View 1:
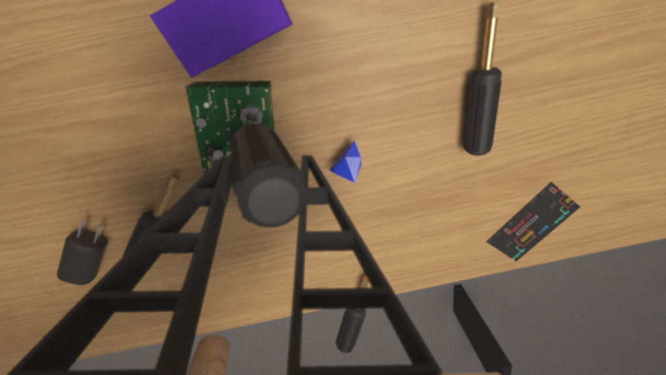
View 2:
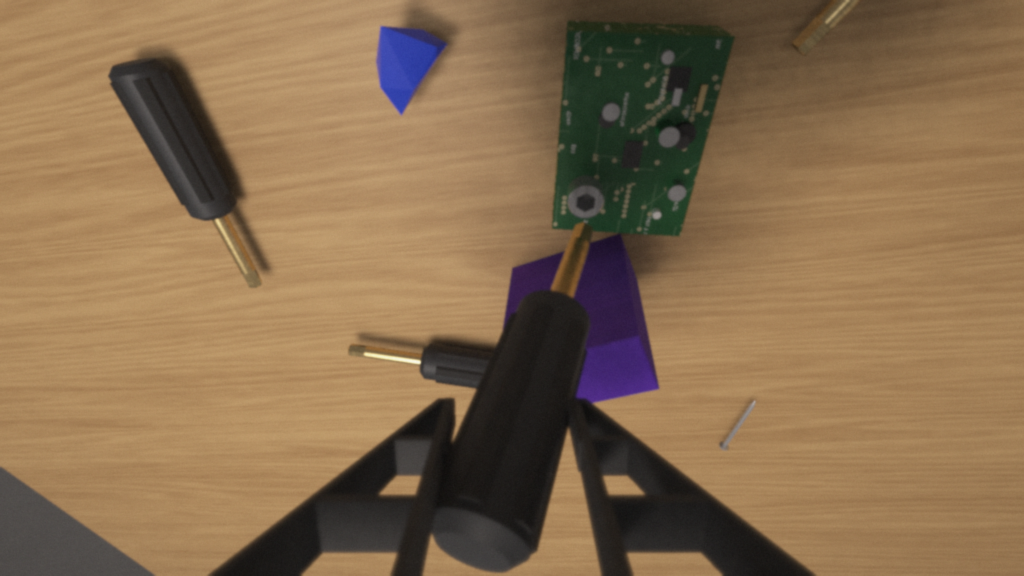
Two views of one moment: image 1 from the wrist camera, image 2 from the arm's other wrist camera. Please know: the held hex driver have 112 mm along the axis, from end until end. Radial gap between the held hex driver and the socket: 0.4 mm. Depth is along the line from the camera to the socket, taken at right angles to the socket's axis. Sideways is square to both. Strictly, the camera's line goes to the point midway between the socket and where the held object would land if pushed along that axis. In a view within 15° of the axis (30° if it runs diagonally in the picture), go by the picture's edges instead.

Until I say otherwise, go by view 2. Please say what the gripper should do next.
Swing the held hex driver's back end 12.7 degrees to the right, pivoting on its tip. Shift the held hex driver 1 mm to the right. Then guide it straight in.

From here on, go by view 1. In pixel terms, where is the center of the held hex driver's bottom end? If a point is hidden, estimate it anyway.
[248, 125]

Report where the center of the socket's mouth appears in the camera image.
[251, 117]

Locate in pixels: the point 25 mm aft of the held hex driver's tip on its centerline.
[252, 134]

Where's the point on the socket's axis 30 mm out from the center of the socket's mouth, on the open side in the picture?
[244, 131]

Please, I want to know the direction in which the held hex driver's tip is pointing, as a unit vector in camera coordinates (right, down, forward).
[-0.31, -0.39, 0.87]

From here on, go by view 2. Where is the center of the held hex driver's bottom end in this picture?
[584, 229]

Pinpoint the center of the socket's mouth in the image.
[585, 202]

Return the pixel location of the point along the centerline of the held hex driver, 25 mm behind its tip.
[569, 272]

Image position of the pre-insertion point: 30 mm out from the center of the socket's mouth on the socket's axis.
[588, 243]

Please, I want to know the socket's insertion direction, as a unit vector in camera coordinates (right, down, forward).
[0.09, -0.61, 0.79]

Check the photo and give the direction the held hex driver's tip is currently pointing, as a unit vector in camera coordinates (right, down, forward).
[0.30, -0.63, 0.72]

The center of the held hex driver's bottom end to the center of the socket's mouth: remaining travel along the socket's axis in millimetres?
20 mm

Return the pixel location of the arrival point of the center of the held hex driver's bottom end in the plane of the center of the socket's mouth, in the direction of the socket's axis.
[582, 204]

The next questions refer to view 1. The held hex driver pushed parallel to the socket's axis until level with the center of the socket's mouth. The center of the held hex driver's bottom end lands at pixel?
[252, 116]

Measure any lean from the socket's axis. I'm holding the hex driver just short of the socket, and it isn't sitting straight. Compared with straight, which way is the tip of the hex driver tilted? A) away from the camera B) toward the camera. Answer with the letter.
A

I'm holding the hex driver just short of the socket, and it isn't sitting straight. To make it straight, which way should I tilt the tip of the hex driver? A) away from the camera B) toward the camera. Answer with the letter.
B
